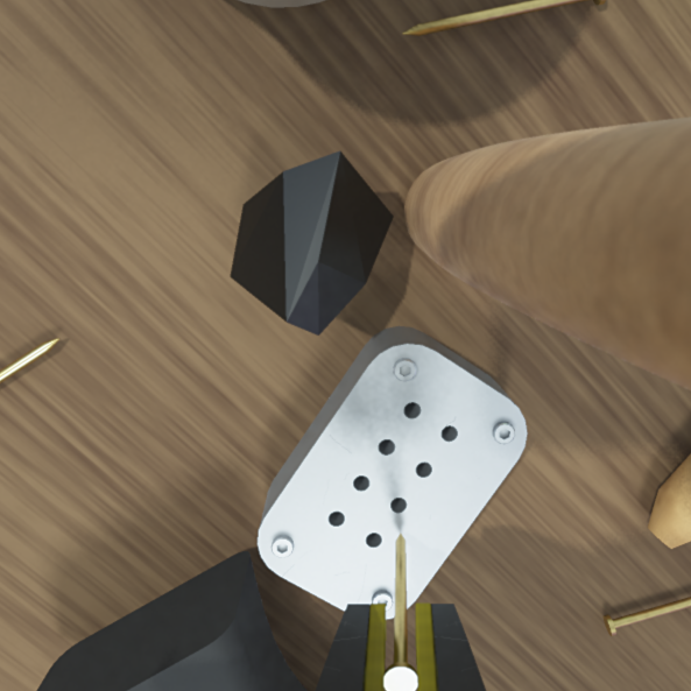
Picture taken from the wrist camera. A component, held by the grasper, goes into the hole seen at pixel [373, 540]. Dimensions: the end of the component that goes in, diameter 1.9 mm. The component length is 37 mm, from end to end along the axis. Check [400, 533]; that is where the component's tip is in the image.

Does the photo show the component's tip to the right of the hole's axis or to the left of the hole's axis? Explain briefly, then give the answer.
Tip at [400, 533], hole at [373, 540]
Gap along the axis ≈ 0.2 mm
Pushed straight in, it lands at [400, 533]
Its miss has a component of 27.6 px right
Scale that way ≈ 5.5 px/mm
Offset = 27.6 / 5.5 = 5.0 mm
Answer: right

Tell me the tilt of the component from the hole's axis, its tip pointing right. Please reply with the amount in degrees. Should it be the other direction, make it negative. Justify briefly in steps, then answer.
Tip at [400, 533]
30 mm back along its center line: [400, 646]
If it were straight, that would be at [421, 644]
The difference has a component of 21.0 px left
At about 7.29 px/mm, that's 21.0 / 7.29 = 2.9 mm
Its back end leans asin(2.9 / 30) = 6° that way, so its tip points right
Answer: 6
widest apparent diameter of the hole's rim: 17 px
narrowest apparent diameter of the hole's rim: 15 px
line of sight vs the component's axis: 30 degrees
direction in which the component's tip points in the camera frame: [0.00, -0.21, 0.98]
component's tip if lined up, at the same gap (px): [373, 540]
